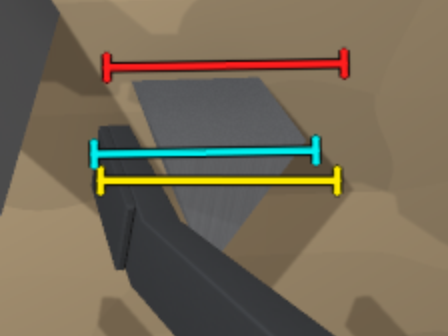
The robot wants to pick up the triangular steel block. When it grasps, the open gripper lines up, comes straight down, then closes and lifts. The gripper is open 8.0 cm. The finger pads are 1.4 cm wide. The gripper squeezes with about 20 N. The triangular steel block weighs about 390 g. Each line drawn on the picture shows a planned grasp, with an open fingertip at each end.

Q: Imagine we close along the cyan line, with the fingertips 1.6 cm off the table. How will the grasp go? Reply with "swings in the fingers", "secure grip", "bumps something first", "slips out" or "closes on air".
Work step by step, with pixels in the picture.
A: Open fingertips: (94, 154) and (315, 150)
Way in: clear.
The fingers overlap it by 2.2 cm from their tips.
Width at the pads: 3.4 cm
Once gripped, the pads press on it about 20° from head-on.
Weight: about 390 g
Center of mass: (204, 152), 0.2 cm horizontally from the middle of where it's gripped
The pads can hold that.
Answer: secure grip
